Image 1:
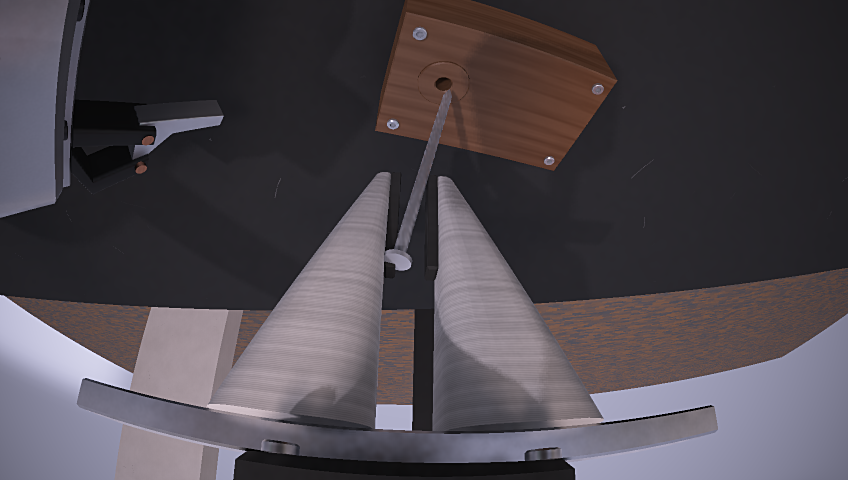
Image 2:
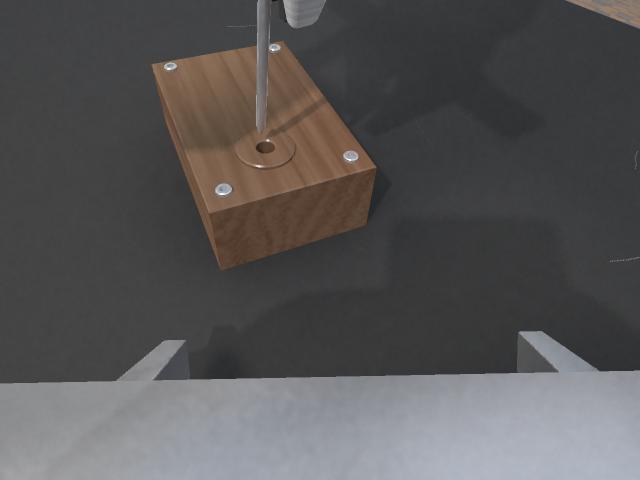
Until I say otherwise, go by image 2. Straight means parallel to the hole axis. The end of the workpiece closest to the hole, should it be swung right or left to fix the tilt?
It should be swung right.
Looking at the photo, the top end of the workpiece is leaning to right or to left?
right
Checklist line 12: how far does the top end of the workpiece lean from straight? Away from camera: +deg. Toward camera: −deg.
-11°
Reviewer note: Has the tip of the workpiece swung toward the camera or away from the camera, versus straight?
The tip has swung 11° away from the camera.
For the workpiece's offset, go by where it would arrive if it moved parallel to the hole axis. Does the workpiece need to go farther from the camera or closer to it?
Closer to the camera, by 1.4 mm.
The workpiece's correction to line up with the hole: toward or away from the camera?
Toward
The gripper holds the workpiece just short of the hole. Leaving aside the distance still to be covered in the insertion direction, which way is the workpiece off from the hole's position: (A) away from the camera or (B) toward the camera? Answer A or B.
A
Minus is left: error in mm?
-1.2 mm
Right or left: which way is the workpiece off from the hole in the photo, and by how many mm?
Left, 1.2 mm
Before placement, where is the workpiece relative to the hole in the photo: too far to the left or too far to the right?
It's too far to the left.
